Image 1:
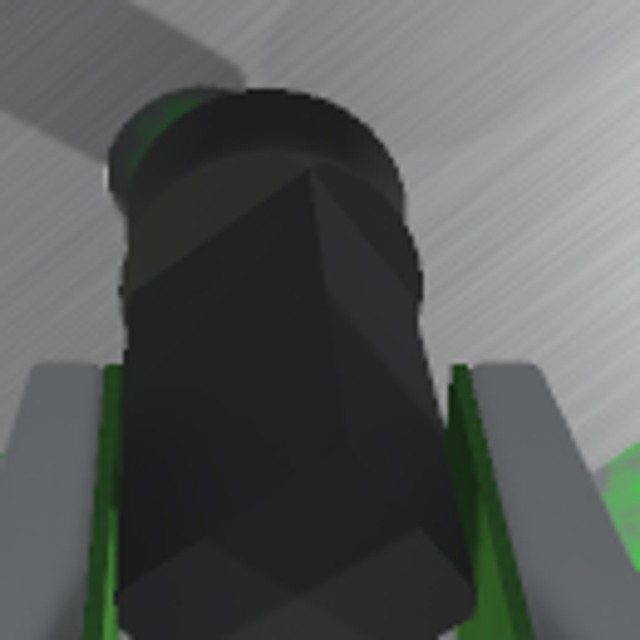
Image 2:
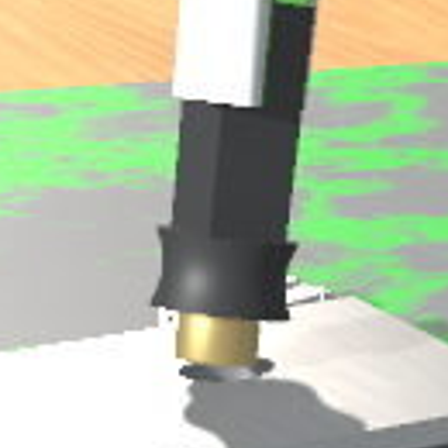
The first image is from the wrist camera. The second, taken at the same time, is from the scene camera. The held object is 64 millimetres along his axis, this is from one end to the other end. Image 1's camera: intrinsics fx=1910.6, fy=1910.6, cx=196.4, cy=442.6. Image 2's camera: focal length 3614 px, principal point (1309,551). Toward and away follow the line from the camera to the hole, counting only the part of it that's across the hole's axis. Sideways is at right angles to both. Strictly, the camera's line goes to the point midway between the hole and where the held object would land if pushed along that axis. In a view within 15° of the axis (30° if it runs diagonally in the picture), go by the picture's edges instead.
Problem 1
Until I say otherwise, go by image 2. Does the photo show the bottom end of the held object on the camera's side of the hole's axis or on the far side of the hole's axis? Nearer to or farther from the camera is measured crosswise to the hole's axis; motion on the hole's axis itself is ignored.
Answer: Camera's side
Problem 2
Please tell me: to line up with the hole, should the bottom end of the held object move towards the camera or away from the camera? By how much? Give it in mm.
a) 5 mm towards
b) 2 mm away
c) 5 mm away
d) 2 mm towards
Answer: c
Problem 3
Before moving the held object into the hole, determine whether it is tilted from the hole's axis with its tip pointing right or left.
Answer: Left
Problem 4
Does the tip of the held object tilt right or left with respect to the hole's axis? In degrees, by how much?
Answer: 11° left
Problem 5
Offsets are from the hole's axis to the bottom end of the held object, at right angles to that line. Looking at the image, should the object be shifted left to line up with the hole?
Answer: No
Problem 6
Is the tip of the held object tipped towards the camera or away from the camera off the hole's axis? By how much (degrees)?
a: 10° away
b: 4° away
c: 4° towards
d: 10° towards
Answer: d
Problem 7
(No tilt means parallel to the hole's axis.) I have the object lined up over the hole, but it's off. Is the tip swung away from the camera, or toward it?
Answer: Toward the camera.
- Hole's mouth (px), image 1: (195,168)
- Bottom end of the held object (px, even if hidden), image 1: (262,180)
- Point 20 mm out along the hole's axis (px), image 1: (248,291)
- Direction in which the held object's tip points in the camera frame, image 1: [0.00, -0.52, 0.85]
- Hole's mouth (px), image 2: (226,368)
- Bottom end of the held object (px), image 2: (215,361)
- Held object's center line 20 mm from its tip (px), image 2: (226,249)
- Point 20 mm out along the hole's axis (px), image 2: (216,259)
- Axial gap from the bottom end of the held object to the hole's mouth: 3 mm
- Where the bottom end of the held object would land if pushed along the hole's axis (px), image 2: (216,377)
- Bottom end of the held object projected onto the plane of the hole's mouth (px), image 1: (255,164)
